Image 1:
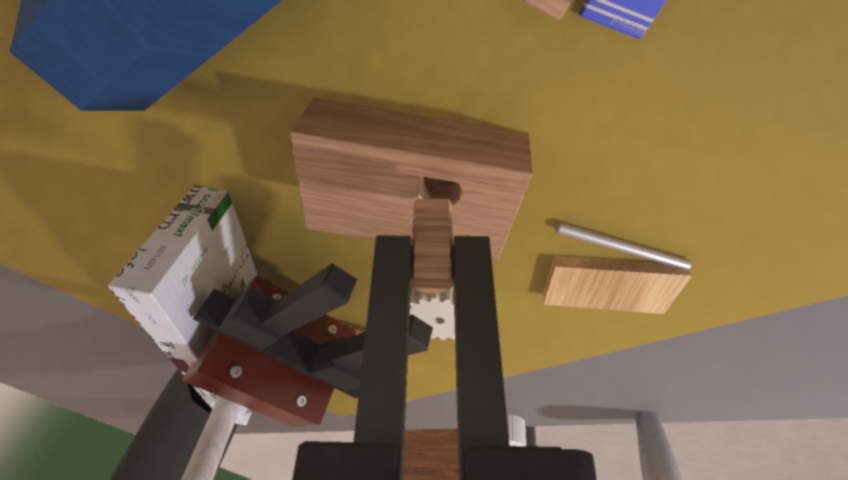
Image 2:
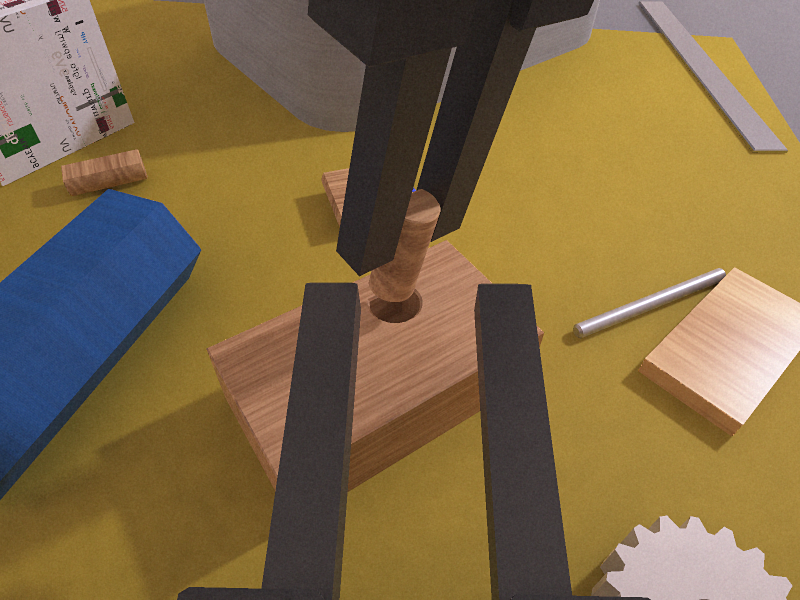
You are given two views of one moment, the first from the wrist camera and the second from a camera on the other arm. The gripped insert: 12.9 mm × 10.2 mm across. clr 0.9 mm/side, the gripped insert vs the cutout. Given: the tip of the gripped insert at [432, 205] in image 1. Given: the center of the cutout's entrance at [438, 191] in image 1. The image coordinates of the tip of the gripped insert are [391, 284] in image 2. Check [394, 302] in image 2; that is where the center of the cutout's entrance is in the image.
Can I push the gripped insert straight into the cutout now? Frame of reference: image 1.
No. Swing the gripped insert's tail end 7.2° left and 7.8° towards the camera, pivoting on its leading end. Roll it 6.6° clockwise, as seen from its tail end. Shift the gripped insert 1 mm right. Then slide it straight in.

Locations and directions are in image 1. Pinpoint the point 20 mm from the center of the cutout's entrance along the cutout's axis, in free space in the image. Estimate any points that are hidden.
[432, 230]

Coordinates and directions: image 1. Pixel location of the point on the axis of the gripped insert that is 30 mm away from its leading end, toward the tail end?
[432, 283]

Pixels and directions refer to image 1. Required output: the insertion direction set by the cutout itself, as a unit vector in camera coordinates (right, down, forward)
[0.14, -0.73, 0.67]

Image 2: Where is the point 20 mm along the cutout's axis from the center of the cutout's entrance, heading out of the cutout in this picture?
[395, 251]

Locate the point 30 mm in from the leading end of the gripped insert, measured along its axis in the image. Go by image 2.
[414, 203]

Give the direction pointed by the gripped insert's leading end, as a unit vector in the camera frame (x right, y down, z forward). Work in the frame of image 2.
[-0.20, 0.62, 0.76]

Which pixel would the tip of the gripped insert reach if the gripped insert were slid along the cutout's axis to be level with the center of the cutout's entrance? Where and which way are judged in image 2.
[391, 303]

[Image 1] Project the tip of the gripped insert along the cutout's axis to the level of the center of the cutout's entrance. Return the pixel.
[435, 190]

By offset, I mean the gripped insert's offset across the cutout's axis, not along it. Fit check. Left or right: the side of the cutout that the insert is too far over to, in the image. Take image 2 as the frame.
Left
